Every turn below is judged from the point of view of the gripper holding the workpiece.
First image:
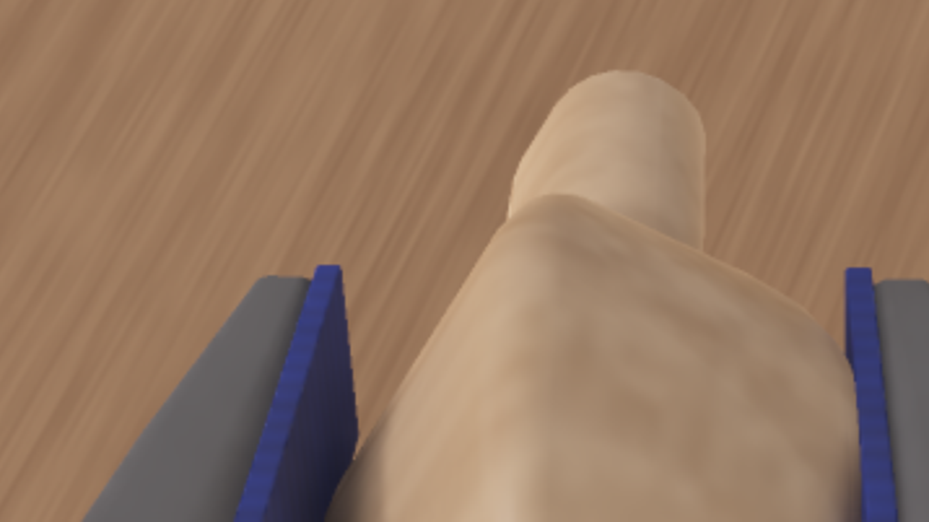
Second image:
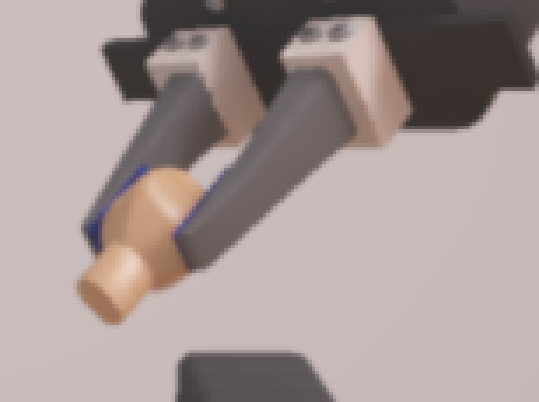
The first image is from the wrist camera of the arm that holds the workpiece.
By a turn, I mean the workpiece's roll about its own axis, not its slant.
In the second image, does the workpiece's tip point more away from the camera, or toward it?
Toward
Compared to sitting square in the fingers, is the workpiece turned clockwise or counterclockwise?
Clockwise
